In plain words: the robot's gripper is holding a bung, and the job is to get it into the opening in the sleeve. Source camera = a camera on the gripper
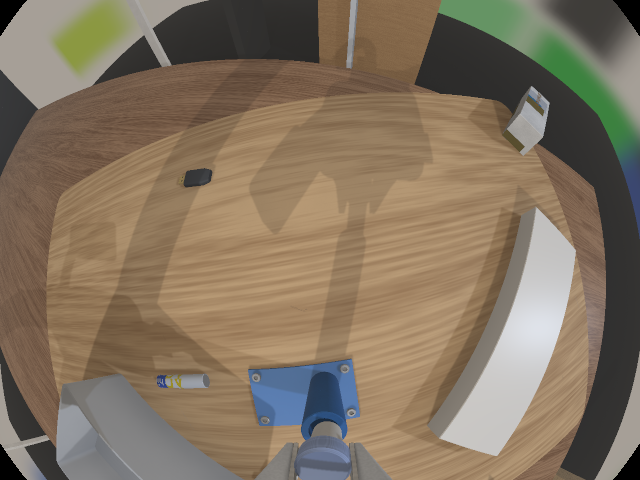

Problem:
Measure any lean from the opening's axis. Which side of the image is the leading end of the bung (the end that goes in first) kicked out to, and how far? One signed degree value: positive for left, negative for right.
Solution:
-4°

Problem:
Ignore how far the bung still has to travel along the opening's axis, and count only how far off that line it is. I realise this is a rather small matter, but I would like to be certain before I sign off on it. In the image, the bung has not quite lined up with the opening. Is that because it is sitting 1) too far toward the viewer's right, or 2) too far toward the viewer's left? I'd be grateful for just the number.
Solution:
1

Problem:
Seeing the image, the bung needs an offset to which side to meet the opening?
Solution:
The left

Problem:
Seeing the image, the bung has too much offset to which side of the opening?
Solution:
The right

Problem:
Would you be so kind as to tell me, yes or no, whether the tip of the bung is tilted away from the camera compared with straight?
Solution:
Yes

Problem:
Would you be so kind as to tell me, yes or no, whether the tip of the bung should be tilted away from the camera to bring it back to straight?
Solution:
No
